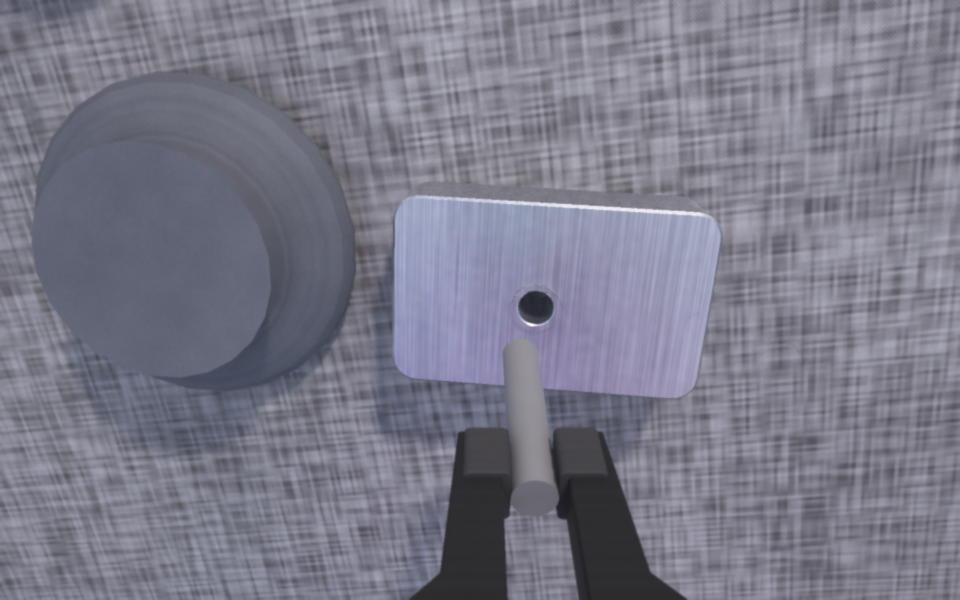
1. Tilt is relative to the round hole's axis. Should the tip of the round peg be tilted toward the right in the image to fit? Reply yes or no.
yes
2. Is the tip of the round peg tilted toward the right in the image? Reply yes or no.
no
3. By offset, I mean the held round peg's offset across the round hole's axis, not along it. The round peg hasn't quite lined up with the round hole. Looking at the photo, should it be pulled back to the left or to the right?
It should be pulled back to the right.
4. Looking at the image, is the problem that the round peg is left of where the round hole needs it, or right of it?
It's left of it.
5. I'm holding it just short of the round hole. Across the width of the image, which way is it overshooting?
To the left.
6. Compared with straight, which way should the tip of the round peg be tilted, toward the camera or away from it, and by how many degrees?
Away from the camera, 9°
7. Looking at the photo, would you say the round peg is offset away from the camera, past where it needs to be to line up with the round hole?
Yes
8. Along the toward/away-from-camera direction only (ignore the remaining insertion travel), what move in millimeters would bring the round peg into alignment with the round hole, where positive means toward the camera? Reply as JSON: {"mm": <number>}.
{"mm": 1}
